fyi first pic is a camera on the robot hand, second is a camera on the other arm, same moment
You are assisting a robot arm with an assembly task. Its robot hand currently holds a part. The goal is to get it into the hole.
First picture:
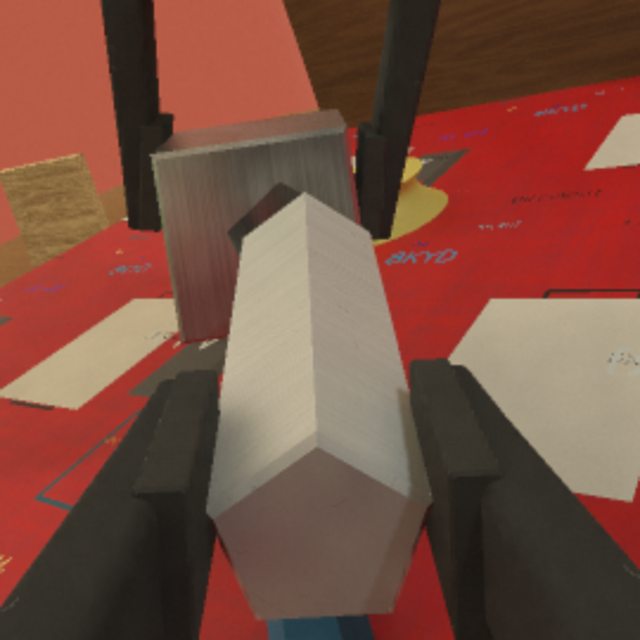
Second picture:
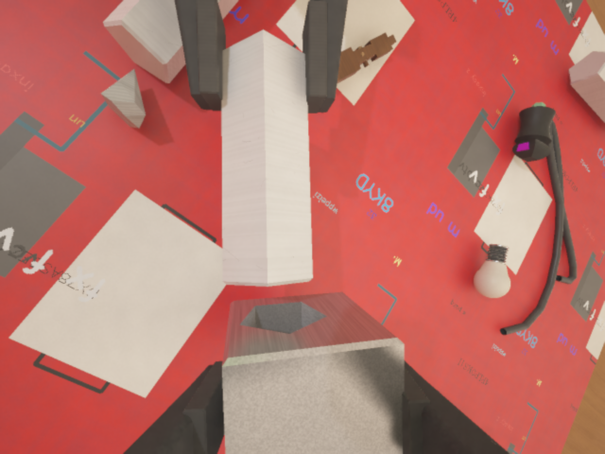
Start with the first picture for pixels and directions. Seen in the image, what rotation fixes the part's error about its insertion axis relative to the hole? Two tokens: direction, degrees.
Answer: anticlockwise 6
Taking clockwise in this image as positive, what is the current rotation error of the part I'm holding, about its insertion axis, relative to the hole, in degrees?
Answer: +6°
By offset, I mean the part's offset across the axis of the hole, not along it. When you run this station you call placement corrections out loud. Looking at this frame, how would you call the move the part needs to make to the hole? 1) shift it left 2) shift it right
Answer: 1
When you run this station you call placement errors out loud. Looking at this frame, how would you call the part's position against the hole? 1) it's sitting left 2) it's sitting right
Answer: 2
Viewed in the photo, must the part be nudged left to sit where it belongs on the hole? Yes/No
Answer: Yes
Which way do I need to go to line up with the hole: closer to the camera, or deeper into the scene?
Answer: Deeper into the scene.
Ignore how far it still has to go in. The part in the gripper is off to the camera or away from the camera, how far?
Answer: To the camera, 1.4 mm.
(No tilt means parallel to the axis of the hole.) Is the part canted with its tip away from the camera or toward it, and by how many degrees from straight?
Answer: Tip toward the camera, 9°
